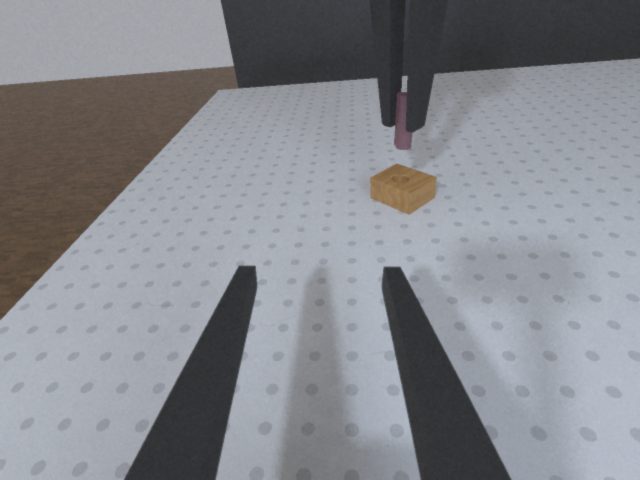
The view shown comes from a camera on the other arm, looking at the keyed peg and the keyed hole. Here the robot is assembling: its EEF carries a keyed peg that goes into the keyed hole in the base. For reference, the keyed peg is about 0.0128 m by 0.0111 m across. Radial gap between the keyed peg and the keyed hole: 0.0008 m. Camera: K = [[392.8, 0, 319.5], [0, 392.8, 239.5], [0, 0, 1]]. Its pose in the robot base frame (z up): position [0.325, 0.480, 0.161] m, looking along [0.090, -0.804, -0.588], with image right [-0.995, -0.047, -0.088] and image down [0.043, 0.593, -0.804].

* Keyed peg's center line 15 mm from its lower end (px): (405, 126)
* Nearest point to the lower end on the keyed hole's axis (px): (401, 146)
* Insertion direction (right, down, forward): [0.09, 0.80, 0.59]
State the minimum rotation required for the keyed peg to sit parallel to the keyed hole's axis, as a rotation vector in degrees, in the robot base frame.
[0, 2, 0]
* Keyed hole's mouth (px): (400, 178)
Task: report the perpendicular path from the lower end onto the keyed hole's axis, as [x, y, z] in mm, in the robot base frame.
[1.1, -0.7, 0.0]
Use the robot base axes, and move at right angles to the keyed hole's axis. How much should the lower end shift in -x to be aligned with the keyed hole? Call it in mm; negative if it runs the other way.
-1
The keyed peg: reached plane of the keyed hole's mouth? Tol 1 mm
No
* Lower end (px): (403, 147)
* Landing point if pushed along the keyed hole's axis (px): (402, 179)
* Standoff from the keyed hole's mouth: 26 mm
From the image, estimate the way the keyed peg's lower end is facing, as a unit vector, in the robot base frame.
[0.04, 0.00, -1.00]
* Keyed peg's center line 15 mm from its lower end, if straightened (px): (404, 126)
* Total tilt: 2°
